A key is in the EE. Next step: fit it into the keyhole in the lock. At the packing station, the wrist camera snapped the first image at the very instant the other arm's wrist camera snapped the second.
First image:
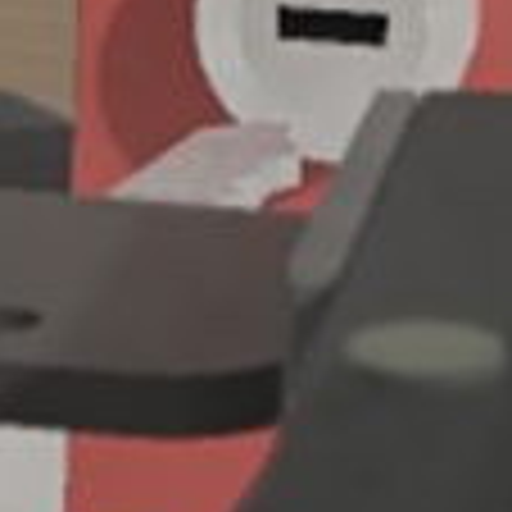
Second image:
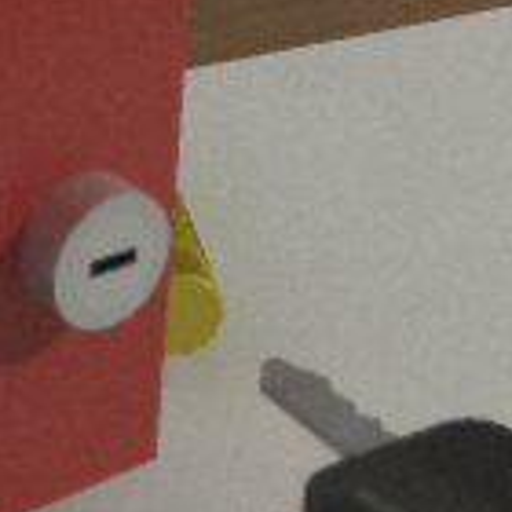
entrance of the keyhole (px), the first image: [332, 26]
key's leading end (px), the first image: [274, 138]
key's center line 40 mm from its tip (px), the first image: [31, 324]
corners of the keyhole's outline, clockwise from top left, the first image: [277, 4], [389, 13], [387, 48], [275, 39]
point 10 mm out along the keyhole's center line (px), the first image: [311, 58]
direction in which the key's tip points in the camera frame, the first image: [0.24, -0.20, 0.95]
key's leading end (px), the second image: [270, 365]
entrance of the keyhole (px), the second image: [113, 262]
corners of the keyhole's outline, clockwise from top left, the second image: [89, 262], [136, 245], [135, 262], [88, 279]
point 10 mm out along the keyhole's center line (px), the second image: [163, 295]
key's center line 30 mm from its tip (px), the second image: [429, 490]
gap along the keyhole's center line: 29.3 mm
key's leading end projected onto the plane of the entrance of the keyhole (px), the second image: [116, 264]
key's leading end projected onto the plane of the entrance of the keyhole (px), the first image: [340, 33]
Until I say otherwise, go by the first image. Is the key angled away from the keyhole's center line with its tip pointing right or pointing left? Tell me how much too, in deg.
right, 7°
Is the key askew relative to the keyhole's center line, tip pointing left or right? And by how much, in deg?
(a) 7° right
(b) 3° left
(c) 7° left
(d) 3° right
a
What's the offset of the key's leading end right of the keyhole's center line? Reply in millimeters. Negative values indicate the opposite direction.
0.6
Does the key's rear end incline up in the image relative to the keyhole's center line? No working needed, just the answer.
yes
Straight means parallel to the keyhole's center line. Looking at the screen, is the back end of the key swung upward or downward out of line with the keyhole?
upward
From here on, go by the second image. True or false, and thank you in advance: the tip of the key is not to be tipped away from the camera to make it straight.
True
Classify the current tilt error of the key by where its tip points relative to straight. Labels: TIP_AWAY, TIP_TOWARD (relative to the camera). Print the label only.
TIP_AWAY
